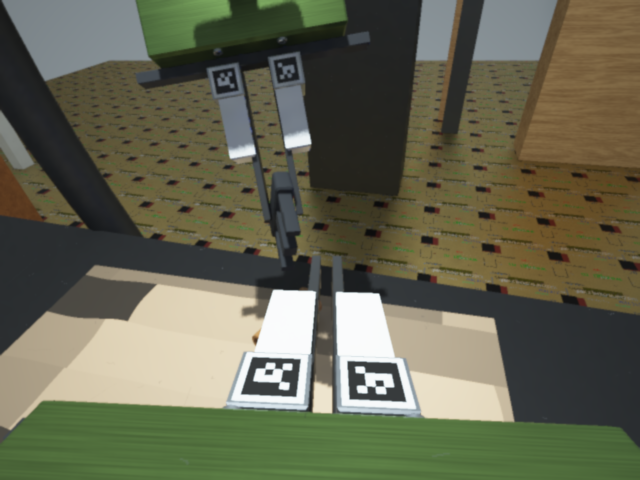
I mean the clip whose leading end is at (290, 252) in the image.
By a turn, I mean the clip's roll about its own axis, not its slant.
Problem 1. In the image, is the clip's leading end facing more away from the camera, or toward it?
Toward
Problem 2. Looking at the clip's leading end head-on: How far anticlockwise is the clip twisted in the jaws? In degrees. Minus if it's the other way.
-15
